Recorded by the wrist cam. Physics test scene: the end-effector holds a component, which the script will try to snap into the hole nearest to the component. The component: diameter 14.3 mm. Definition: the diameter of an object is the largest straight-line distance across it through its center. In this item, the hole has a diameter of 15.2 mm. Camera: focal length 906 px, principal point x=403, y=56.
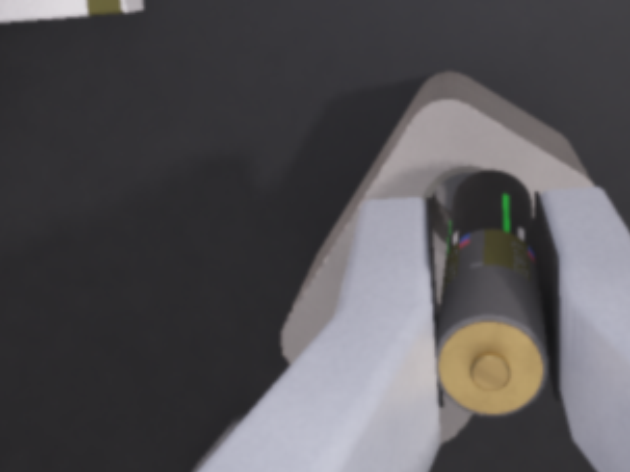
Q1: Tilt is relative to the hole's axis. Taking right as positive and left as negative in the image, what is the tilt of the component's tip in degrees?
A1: 3°
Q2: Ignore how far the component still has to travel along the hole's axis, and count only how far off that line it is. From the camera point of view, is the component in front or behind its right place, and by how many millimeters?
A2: In front, 3.2 mm
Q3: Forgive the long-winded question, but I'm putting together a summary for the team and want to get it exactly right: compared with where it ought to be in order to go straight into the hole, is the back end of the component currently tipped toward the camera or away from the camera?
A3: Away
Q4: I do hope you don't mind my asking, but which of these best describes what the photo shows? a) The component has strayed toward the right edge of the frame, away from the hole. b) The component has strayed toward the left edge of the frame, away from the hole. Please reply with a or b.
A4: a
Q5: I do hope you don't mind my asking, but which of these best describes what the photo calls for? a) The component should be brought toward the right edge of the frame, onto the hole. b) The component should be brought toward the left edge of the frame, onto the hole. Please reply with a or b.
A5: b
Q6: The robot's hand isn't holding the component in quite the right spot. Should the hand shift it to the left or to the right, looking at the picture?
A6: It should shift it to the left.
